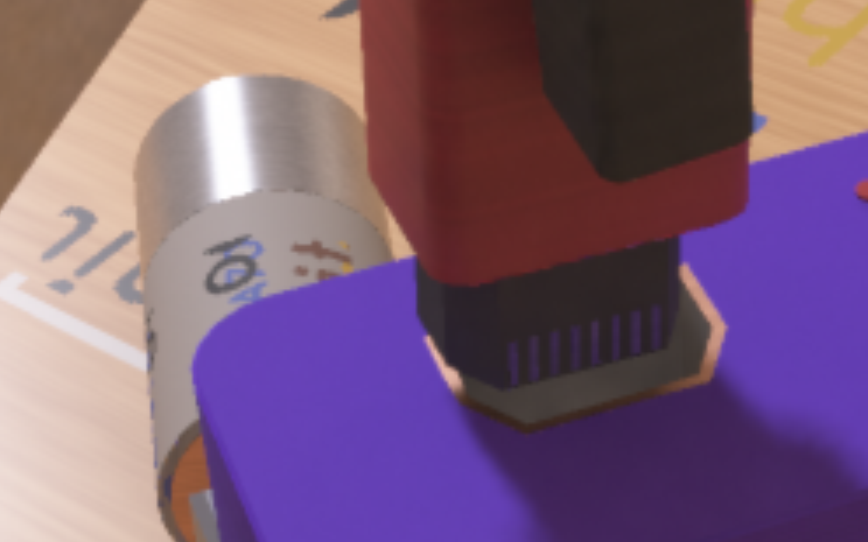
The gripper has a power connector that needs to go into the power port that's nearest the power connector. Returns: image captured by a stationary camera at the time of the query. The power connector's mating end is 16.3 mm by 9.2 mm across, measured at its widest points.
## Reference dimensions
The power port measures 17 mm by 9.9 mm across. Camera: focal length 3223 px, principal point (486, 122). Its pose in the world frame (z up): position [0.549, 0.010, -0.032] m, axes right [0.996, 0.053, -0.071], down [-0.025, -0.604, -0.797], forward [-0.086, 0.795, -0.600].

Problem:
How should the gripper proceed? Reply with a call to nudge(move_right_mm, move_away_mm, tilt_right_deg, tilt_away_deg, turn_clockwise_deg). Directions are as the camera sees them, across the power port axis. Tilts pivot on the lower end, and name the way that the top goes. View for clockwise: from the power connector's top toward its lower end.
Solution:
nudge(1.7, 0.4, -3, -2, 1)
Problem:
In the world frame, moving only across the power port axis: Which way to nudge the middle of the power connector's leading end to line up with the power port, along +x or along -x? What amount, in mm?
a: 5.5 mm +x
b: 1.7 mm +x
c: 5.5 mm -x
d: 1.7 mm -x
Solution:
b
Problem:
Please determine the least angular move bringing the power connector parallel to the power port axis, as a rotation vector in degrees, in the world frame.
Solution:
[2, -3, 0]
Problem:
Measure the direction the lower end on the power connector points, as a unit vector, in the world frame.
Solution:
[-0.04, -0.04, -1.00]
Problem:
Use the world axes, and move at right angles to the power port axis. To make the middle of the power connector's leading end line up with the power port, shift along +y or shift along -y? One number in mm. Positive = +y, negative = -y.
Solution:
+0.6
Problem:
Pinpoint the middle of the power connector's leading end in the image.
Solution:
(558, 331)
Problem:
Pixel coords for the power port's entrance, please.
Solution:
(586, 353)
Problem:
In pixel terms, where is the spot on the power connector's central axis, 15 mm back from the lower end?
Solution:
(556, 142)
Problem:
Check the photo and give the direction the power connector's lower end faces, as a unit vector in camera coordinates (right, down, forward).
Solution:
[0.02, 0.82, 0.57]
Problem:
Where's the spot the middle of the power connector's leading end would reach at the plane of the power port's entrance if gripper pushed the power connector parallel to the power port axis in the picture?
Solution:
(561, 359)
